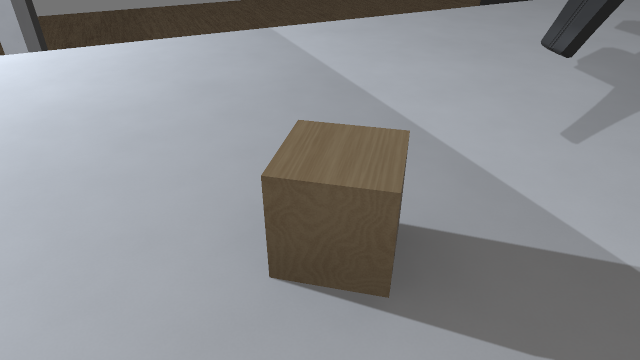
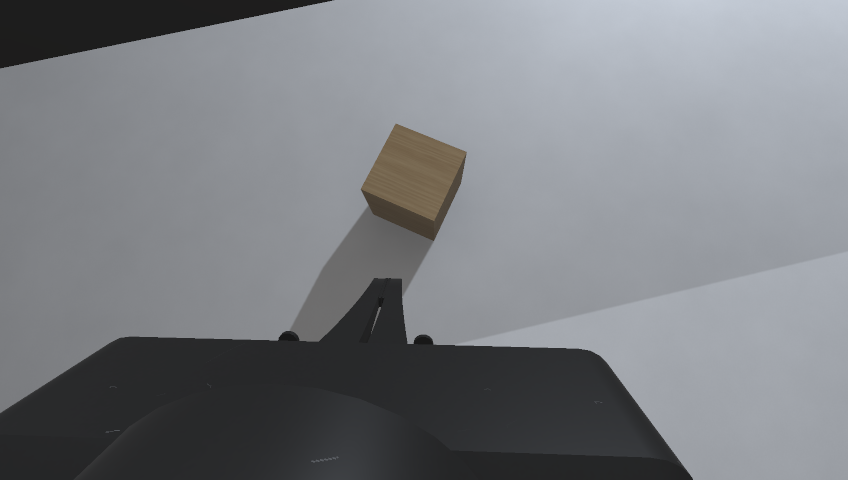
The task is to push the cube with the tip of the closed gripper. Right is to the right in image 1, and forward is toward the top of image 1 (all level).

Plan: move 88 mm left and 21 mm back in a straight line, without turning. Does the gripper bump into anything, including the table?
No.
